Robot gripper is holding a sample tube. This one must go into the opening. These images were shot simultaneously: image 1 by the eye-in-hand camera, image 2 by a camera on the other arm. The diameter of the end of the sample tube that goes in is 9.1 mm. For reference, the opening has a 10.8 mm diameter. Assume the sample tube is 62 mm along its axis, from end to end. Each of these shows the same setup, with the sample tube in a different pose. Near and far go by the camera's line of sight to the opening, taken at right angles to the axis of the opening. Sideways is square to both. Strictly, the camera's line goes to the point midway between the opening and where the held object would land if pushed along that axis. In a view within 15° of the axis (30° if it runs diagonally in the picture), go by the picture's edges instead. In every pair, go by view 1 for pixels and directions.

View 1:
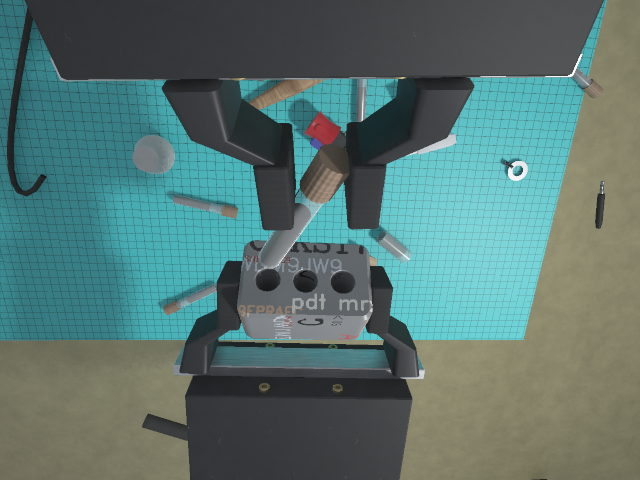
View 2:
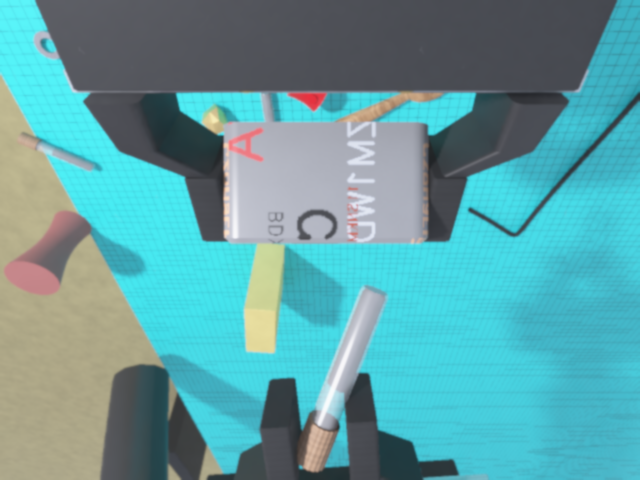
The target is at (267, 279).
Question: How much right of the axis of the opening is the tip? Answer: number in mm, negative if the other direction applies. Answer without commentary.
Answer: 1.1
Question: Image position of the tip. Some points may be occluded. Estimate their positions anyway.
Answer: (268, 259)

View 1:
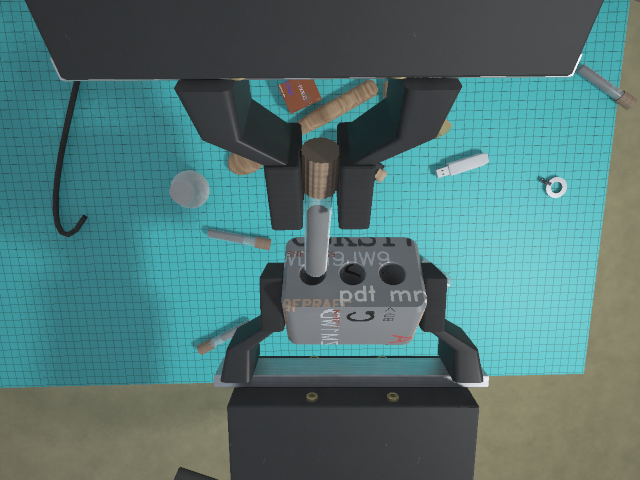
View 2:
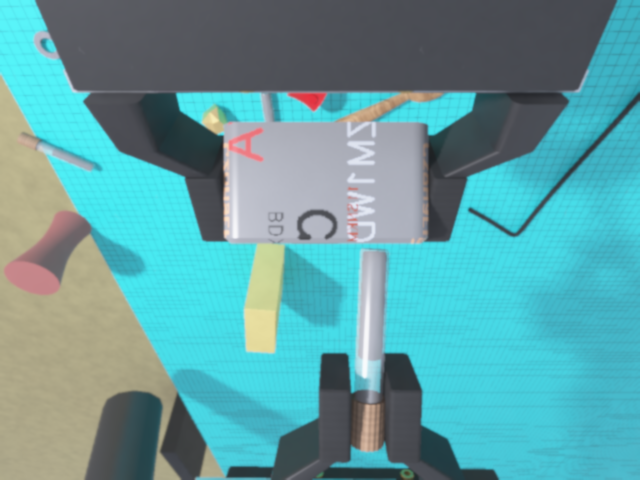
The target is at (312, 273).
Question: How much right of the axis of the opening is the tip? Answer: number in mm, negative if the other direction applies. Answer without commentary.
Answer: 1.3
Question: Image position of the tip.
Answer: (315, 268)

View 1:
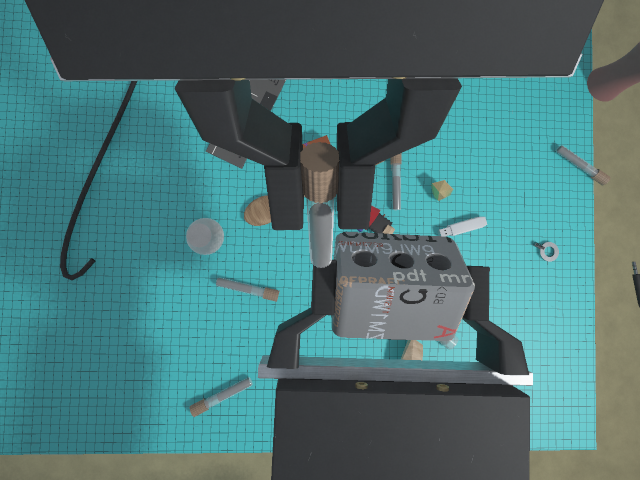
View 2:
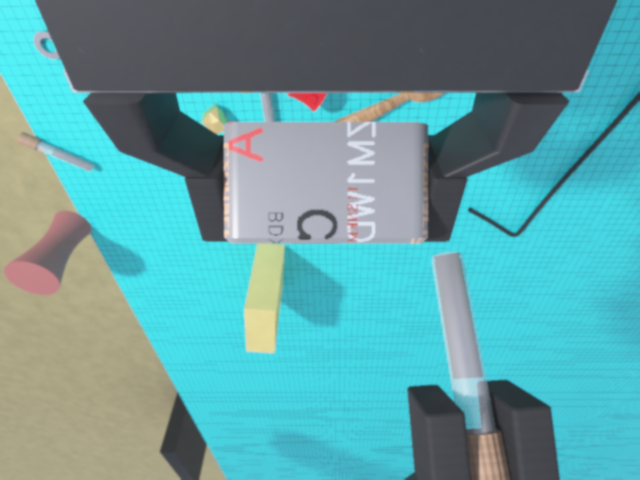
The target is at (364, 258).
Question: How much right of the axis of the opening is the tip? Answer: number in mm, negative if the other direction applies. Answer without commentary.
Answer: -18.2
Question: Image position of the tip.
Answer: (321, 258)

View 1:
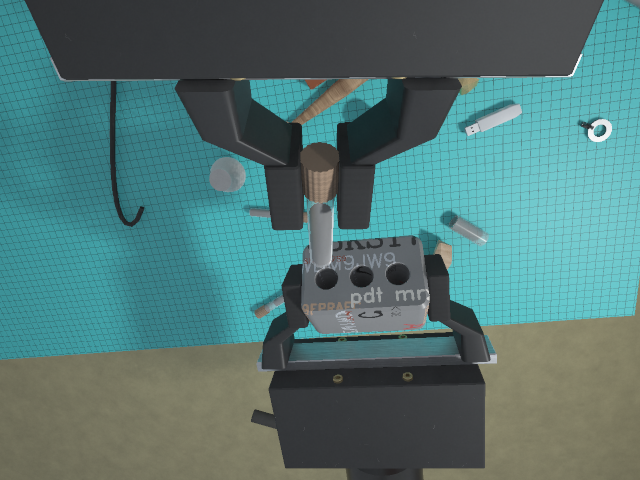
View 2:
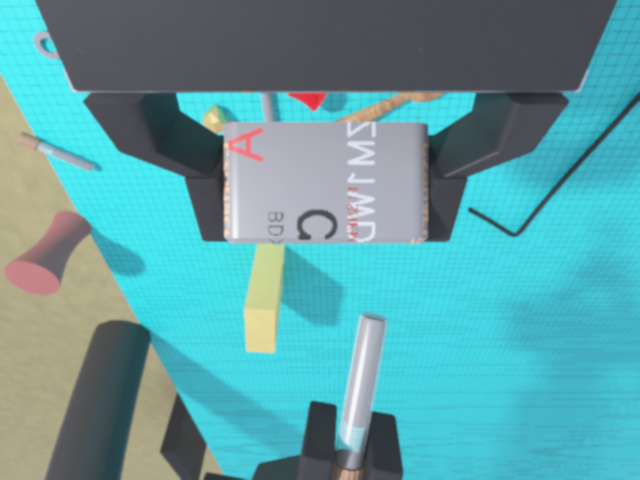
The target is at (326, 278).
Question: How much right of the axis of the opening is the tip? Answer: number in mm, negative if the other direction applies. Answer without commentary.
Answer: 1.1
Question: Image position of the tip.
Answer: (321, 258)

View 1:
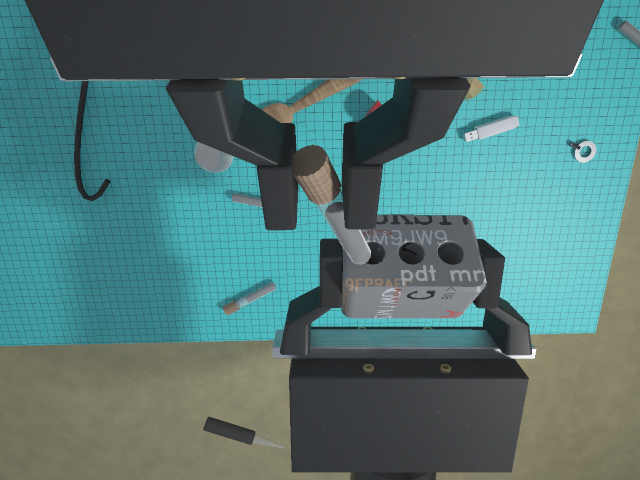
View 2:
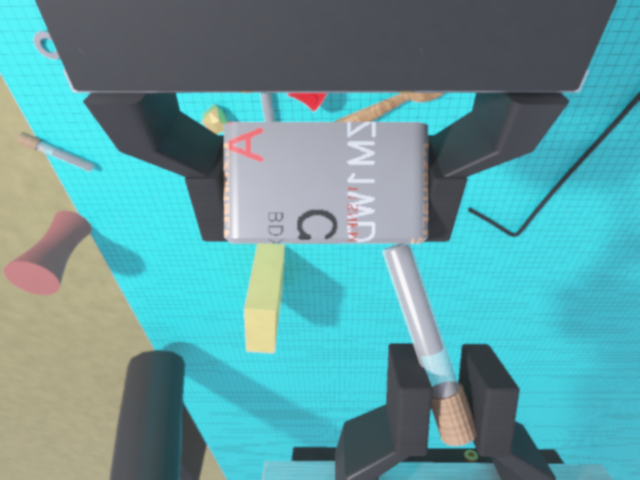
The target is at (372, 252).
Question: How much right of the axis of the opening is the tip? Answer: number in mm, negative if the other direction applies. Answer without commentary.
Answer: -4.3
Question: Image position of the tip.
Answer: (360, 255)

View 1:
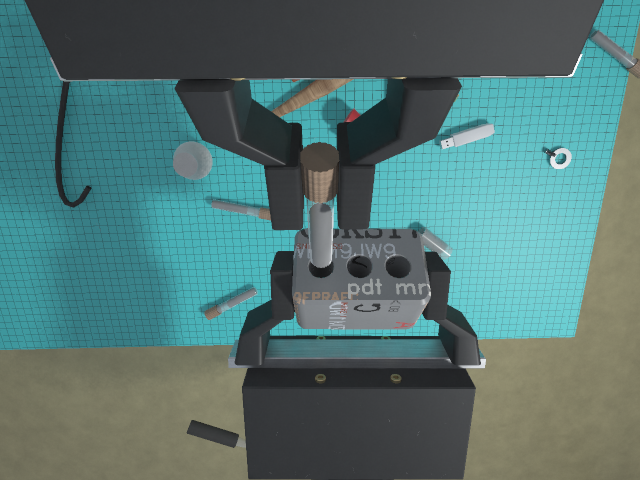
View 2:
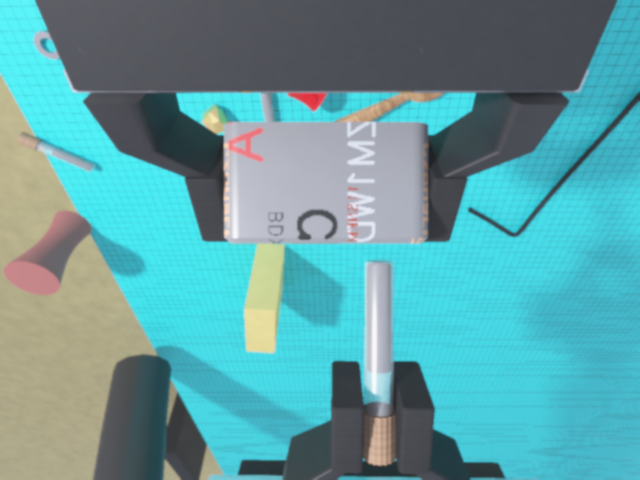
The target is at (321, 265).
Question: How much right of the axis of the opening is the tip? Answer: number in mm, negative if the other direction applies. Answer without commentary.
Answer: 0.0
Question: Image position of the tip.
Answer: (321, 258)
